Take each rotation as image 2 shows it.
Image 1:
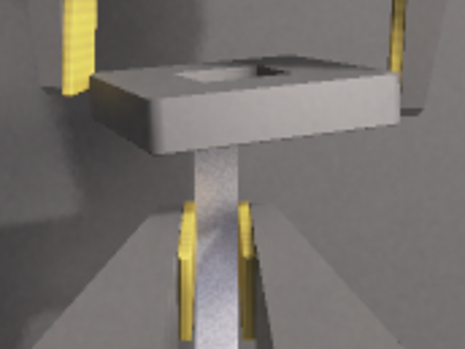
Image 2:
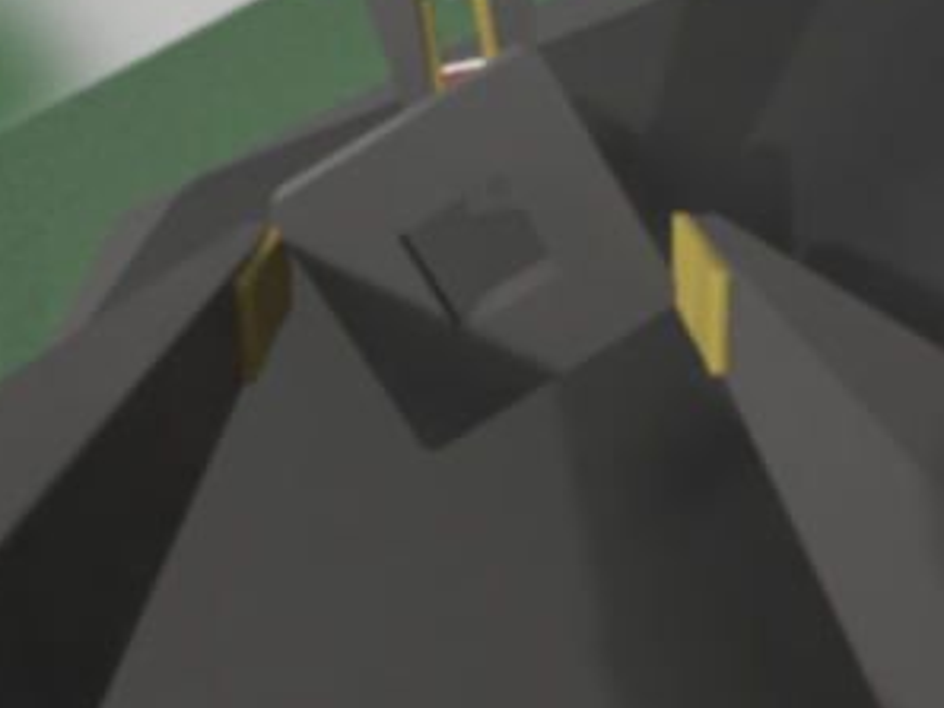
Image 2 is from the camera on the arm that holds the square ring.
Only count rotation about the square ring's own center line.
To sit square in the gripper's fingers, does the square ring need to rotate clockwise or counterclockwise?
clockwise

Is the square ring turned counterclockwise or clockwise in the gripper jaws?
counterclockwise
